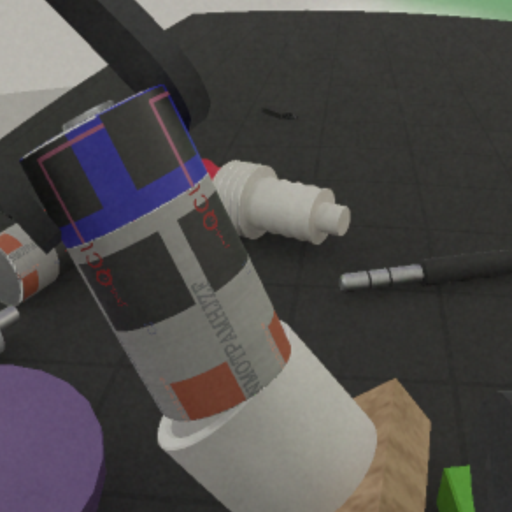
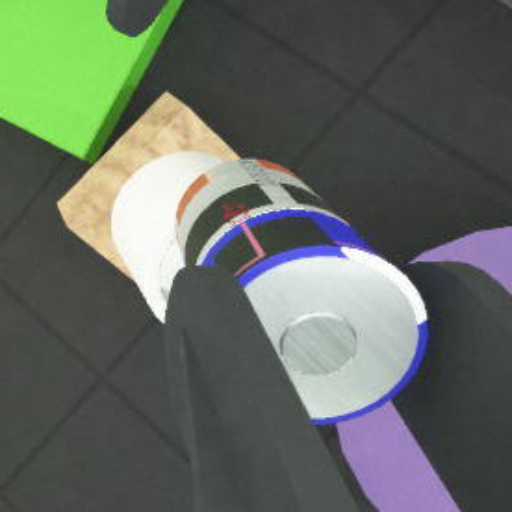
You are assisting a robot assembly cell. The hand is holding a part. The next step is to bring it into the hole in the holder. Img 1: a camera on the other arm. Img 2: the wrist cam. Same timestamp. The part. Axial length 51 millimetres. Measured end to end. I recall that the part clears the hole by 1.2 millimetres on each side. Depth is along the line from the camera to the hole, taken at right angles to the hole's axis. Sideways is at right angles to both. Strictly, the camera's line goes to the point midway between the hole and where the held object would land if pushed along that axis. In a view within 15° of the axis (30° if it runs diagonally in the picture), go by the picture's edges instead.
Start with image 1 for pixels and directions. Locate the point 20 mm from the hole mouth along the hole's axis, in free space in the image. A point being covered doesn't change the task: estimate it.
[151, 310]
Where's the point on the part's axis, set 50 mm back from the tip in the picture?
[90, 119]
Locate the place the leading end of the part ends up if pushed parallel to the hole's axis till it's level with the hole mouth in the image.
[242, 394]
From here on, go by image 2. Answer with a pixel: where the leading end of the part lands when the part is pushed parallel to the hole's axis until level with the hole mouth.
[232, 212]
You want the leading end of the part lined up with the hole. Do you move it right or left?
left
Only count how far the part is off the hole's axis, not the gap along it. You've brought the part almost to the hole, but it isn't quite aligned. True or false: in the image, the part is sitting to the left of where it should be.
False
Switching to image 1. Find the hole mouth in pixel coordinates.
[219, 381]
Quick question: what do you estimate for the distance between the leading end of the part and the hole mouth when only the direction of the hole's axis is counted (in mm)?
5 mm
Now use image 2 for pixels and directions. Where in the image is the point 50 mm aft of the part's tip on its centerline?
[315, 341]
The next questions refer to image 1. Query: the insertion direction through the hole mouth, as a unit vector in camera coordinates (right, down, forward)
[0.64, 0.69, 0.34]
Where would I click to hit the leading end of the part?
[225, 376]
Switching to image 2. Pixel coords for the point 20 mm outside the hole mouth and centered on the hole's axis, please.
[268, 322]
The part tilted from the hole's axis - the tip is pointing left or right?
right
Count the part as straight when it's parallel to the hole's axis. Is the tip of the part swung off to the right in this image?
Yes.
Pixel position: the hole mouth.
[225, 271]
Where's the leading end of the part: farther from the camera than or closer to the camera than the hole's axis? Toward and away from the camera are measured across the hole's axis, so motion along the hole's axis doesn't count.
closer
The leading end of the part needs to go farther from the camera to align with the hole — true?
yes
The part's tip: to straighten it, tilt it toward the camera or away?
Toward, by 14°.
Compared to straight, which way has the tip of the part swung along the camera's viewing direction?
Away from the camera
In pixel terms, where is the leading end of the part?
[242, 222]
